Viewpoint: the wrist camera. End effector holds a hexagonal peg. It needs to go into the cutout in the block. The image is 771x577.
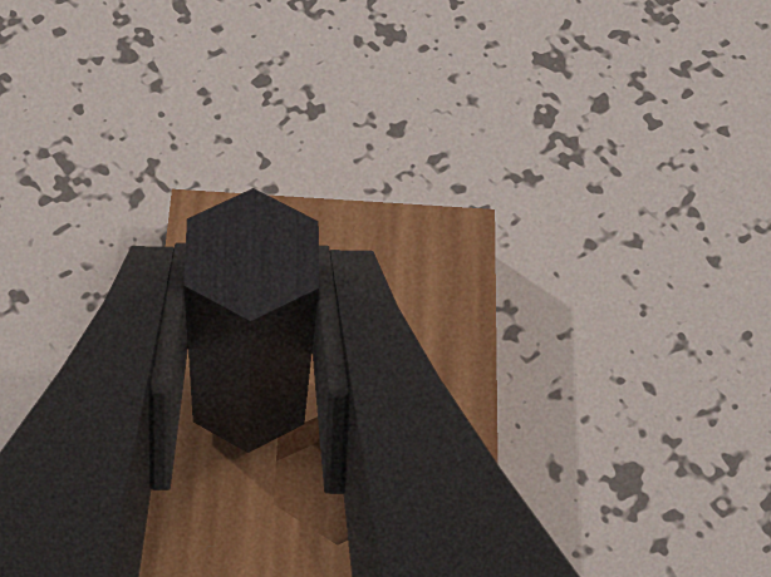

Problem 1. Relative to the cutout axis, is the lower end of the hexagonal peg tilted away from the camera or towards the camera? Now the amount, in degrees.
0 degrees

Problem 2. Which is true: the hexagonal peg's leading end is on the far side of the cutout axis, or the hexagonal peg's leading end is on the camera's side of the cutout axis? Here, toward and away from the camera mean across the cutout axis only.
far side

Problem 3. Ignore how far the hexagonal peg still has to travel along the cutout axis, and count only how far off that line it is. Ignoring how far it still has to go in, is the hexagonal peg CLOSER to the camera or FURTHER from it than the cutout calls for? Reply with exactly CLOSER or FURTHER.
FURTHER

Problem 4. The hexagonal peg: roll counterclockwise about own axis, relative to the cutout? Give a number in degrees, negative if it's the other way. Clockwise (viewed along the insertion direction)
3

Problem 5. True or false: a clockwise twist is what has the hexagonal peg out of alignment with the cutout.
False
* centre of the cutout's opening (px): (340, 473)
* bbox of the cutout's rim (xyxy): [273, 408, 406, 541]
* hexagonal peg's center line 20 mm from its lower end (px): (250, 309)
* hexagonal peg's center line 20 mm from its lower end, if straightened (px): (250, 309)
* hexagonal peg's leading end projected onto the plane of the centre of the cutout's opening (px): (249, 401)
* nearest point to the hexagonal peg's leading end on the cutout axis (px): (341, 466)
